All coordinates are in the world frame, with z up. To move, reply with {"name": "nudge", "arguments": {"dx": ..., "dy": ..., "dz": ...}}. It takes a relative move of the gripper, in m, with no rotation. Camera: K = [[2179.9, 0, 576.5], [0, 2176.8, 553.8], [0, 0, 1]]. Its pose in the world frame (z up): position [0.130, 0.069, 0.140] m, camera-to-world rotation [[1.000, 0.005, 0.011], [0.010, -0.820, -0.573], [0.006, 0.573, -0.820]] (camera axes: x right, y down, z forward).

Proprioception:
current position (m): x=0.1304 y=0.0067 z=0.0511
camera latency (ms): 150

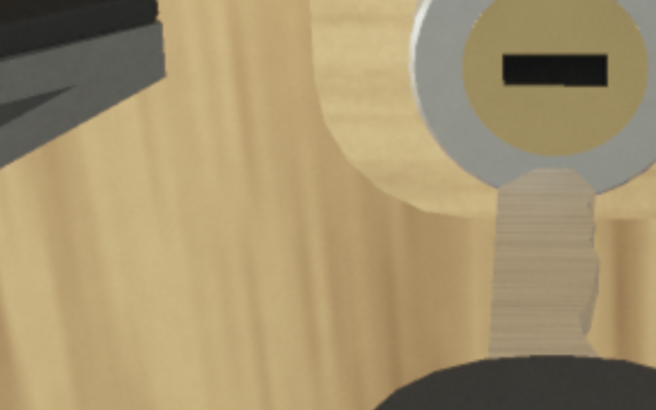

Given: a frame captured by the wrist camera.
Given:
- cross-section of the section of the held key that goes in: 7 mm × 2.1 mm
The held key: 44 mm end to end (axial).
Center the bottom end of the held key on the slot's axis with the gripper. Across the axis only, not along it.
{"name": "nudge", "arguments": {"dx": 0.0000, "dy": -0.0001, "dz": 0.0000}}
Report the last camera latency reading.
150 ms
